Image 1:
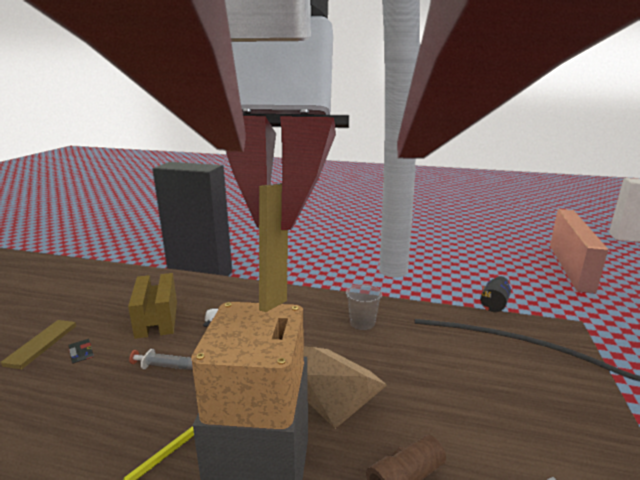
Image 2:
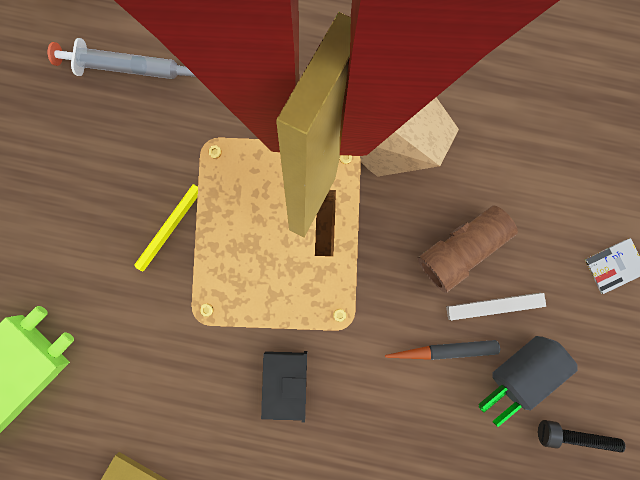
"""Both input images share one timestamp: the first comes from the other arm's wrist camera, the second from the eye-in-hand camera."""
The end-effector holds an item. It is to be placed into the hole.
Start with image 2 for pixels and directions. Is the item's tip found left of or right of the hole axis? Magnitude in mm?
Left, 4.6 mm
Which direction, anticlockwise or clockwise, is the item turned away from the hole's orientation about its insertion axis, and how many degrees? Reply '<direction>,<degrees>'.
clockwise,25
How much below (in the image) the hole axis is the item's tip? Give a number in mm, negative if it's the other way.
-4.8
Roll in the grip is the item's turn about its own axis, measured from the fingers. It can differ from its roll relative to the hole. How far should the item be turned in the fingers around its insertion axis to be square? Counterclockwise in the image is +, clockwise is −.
25°
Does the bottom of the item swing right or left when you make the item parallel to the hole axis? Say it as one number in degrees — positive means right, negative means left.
2
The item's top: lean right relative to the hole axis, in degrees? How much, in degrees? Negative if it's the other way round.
2
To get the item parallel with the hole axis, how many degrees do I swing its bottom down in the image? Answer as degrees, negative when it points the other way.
-9
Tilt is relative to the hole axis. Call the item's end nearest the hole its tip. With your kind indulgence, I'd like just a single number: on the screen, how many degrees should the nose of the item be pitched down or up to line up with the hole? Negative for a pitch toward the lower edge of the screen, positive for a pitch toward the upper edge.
+9°
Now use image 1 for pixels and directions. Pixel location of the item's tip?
(273, 305)
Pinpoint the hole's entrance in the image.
(280, 328)
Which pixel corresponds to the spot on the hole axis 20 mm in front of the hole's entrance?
(279, 301)
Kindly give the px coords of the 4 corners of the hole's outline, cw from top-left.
(278, 317), (288, 318), (282, 339), (271, 339)
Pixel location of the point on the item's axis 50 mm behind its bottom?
(274, 228)
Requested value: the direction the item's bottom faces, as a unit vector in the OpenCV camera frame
[-0.04, 0.97, 0.23]
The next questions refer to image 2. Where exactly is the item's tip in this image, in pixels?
(312, 204)
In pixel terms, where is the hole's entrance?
(325, 222)
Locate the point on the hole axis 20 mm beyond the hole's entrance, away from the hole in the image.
(326, 216)
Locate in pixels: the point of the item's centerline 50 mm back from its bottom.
(317, 139)
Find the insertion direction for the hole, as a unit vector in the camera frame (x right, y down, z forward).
[-0.01, 0.05, 1.00]
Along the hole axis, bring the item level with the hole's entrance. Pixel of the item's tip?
(312, 209)
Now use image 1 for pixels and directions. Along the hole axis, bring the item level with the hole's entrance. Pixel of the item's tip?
(274, 323)
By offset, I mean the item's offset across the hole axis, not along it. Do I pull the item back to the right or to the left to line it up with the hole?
right
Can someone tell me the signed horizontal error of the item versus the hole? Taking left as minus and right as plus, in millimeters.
-3.7 mm
